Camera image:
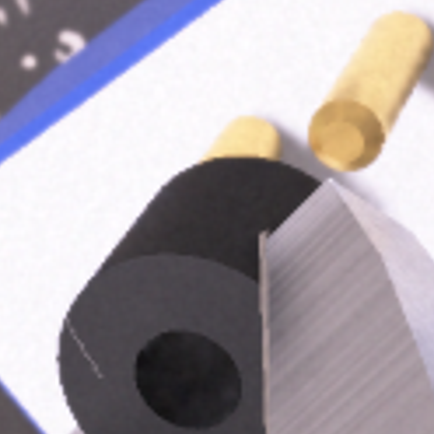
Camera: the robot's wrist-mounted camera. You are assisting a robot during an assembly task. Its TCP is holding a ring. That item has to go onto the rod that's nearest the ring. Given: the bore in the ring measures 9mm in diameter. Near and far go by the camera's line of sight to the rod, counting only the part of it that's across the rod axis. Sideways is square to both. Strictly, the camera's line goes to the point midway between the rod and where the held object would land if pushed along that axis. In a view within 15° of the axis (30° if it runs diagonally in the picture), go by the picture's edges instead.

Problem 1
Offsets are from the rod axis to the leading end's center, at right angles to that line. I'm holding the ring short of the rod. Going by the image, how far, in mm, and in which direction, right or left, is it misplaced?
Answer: 1 mm, left
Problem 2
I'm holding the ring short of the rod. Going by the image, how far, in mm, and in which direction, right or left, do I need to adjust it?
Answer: 1 mm, right
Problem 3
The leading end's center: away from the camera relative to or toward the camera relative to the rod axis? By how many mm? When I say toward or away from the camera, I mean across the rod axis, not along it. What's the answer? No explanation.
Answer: Toward, 1 mm
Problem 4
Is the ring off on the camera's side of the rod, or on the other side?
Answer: the camera's side
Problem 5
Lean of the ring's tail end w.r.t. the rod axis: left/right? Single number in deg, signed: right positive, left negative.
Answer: 0
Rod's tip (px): (342, 142)
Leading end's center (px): (254, 268)
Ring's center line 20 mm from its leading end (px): (188, 378)
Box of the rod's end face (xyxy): [320, 121, 363, 162]
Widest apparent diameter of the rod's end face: 45 px
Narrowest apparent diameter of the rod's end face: 40 px
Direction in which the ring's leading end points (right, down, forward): [0.28, -0.36, 0.89]
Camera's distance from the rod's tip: 19.2 cm
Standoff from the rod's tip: 33 mm
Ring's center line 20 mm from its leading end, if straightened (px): (188, 378)
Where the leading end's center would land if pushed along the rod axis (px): (336, 131)
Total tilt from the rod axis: 0°
